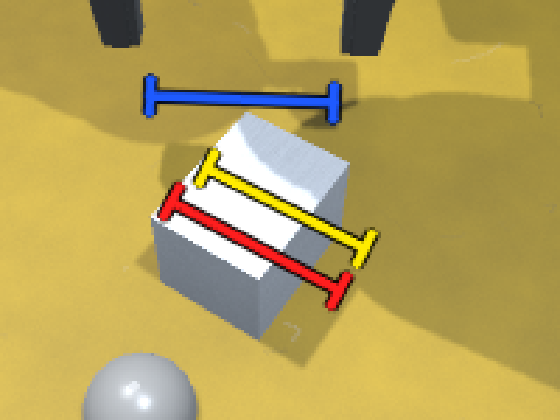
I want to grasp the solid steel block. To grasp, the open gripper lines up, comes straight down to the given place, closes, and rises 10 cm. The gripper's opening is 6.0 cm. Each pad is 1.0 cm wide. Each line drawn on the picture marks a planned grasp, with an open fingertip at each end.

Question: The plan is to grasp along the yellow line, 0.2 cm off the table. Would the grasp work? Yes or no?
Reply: Yes
